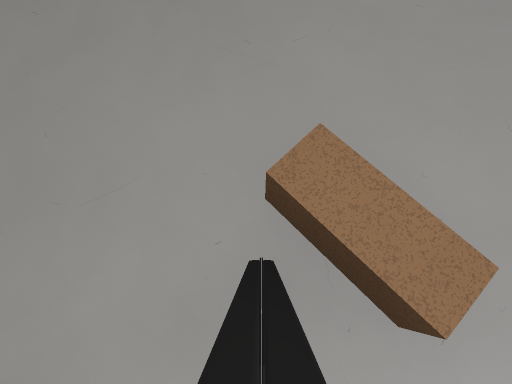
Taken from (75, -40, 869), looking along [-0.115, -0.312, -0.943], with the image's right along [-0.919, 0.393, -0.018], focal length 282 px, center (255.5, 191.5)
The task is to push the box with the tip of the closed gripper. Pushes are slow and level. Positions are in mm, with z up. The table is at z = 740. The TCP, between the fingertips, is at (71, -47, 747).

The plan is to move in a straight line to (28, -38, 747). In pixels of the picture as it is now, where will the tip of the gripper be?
(362, 249)

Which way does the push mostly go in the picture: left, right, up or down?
right

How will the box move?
It slides, and turns counterclockwise by about 20° (seen from above).

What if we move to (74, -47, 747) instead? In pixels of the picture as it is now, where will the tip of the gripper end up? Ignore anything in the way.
(254, 273)
